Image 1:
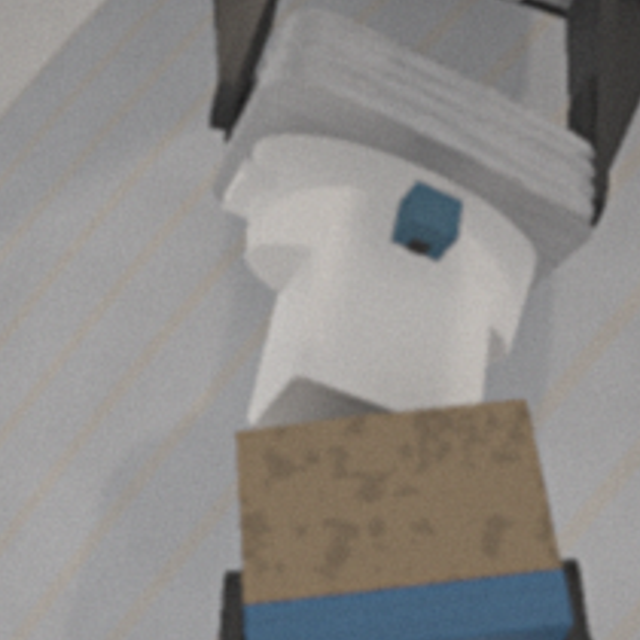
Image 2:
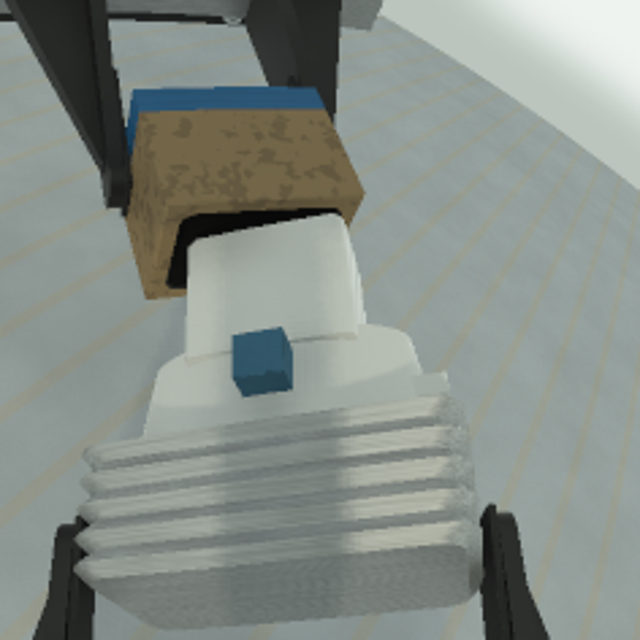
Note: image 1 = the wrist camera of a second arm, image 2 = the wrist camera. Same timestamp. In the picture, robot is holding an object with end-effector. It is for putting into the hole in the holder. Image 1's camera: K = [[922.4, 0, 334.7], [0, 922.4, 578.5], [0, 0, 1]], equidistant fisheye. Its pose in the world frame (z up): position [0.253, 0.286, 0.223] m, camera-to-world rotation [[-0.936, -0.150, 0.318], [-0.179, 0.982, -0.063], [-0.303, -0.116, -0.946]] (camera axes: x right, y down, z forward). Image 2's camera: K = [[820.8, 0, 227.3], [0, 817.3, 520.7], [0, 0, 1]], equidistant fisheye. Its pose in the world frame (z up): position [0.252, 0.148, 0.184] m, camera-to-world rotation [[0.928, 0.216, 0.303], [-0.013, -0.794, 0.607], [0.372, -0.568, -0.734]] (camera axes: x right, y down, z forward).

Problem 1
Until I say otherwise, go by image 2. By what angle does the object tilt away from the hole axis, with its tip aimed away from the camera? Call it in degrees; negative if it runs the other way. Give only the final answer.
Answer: +8
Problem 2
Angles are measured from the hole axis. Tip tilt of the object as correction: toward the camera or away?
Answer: As correction, the tip should be tilted 8° toward the camera.
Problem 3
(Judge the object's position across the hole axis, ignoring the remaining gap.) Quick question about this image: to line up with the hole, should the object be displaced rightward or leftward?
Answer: It should be displaced leftward.
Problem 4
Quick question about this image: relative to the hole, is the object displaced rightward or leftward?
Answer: It's displaced rightward.
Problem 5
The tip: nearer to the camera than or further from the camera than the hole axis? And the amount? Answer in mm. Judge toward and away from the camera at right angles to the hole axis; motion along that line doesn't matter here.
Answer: 1 mm nearer
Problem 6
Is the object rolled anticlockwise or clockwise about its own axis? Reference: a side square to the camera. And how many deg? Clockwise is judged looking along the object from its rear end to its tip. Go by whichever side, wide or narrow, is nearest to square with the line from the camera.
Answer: 13° anticlockwise
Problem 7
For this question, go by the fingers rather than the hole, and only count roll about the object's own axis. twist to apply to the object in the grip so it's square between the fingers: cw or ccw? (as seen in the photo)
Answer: cw
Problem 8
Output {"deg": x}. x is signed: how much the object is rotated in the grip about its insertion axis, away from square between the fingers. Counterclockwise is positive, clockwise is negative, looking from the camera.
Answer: {"deg": 13}
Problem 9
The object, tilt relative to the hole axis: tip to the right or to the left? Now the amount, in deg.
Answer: 13° right
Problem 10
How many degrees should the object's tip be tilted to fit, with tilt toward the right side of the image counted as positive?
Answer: -13°
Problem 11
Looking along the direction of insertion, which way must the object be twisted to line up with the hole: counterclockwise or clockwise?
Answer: clockwise
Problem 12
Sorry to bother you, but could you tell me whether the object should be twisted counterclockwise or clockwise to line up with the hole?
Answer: Clockwise
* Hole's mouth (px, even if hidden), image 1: [384, 465]
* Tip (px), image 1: [358, 434]
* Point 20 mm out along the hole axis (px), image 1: [367, 337]
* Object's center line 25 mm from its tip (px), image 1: [387, 278]
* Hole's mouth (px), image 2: [252, 248]
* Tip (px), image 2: [276, 258]
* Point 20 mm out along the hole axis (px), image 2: [286, 347]
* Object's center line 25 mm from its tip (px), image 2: [281, 386]
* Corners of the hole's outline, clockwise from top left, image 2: [183, 216], [342, 208], [309, 276], [166, 289]
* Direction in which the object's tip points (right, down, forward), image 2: [0.00, -0.93, 0.38]
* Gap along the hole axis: 4 mm
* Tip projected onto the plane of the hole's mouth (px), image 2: [270, 240]
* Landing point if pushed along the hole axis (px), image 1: [361, 460]
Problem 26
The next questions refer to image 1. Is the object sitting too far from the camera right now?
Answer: No
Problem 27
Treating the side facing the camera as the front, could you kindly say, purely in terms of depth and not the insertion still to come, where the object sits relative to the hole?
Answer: In front of it
